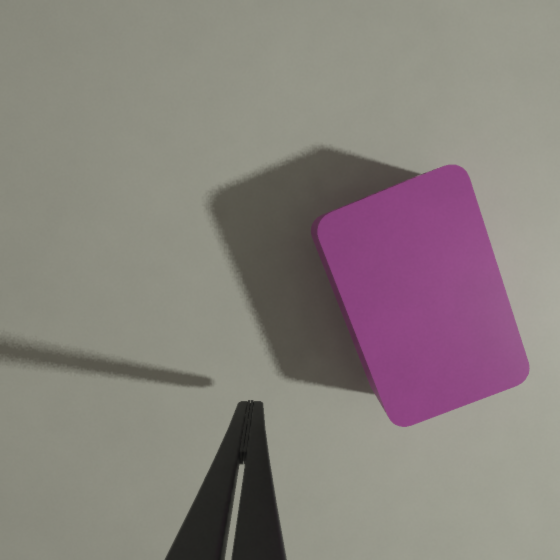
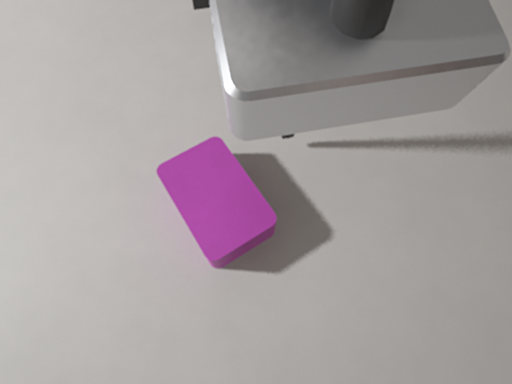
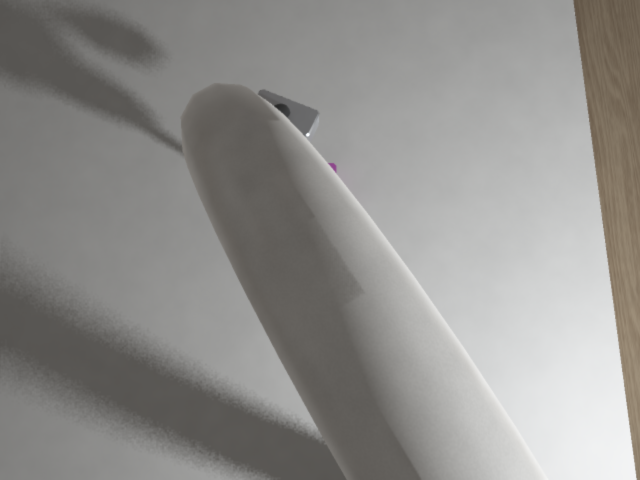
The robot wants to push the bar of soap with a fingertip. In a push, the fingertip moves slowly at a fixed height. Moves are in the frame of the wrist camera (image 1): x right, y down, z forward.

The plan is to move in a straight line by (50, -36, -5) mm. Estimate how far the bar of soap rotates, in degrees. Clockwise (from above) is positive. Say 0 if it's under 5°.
0

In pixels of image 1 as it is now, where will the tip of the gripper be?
(389, 309)

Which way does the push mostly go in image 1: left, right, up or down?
right

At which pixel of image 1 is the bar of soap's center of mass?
(413, 296)
